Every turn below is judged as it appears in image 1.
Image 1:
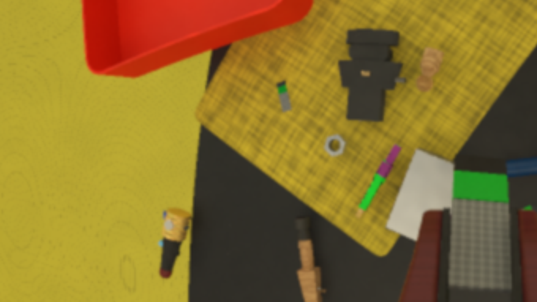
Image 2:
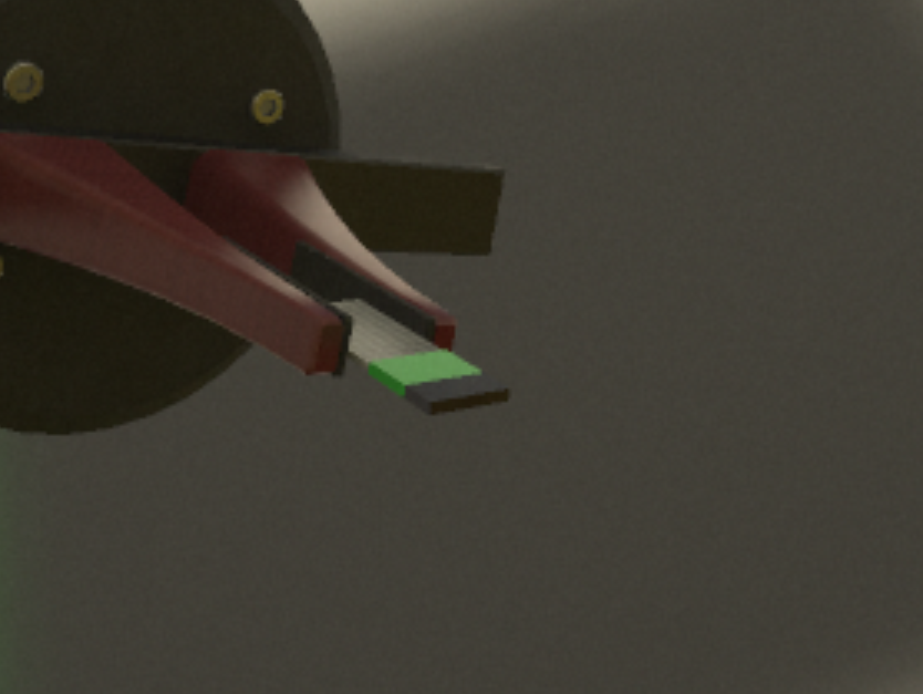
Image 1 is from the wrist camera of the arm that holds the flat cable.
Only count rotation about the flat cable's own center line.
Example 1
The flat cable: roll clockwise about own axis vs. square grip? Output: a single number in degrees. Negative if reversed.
7
